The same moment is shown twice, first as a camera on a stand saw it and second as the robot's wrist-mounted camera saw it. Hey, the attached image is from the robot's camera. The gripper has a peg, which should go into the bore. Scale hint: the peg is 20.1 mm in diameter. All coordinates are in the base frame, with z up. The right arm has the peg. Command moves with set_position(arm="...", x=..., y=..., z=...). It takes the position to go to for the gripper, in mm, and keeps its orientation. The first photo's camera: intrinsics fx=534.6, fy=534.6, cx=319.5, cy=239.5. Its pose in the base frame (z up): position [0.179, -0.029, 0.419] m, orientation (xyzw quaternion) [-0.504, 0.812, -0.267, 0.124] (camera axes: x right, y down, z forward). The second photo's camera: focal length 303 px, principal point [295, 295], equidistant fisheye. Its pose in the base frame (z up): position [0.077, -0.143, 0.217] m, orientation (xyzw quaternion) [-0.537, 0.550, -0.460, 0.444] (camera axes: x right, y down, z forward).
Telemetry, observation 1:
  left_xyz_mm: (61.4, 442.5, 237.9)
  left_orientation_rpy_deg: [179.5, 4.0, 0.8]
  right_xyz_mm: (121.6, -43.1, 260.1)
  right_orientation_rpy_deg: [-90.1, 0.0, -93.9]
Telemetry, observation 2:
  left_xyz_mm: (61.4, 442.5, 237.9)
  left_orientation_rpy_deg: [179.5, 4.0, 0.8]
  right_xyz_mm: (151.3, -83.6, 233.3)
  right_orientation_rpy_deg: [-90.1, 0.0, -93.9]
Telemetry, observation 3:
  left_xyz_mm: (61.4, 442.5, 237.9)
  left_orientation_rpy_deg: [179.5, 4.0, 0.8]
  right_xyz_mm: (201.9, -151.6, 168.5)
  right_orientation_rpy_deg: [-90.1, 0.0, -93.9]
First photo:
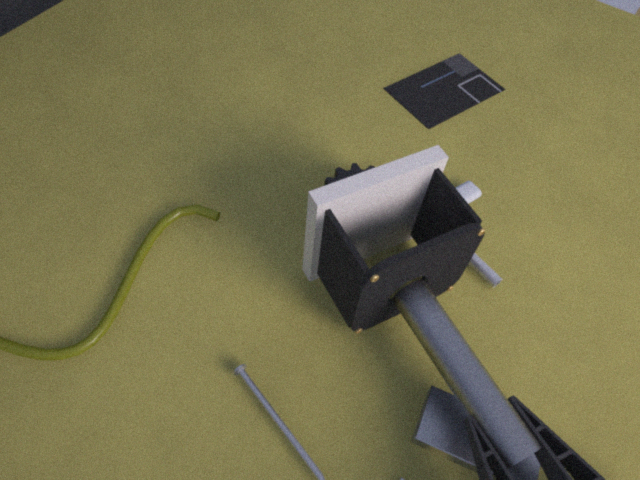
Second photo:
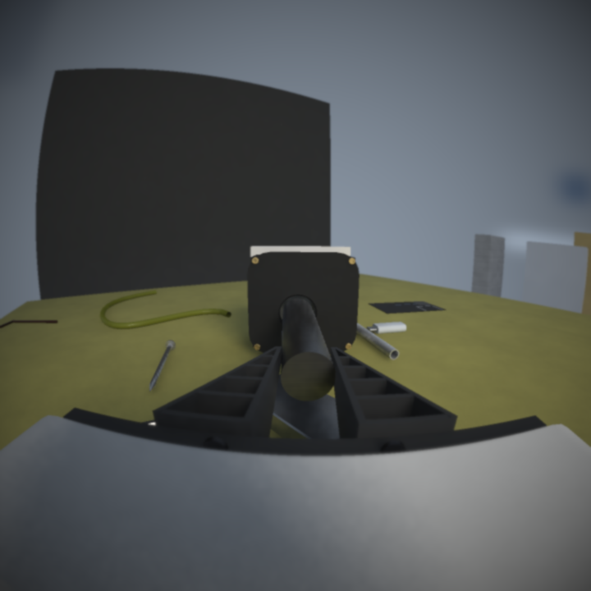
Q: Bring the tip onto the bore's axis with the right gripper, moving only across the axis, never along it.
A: set_position(arm="right", x=201.9, y=-151.6, z=168.3)

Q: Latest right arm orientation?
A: [-90.1, 0.0, -93.9]

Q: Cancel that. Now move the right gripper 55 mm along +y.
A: set_position(arm="right", x=201.9, y=-96.6, z=168.5)
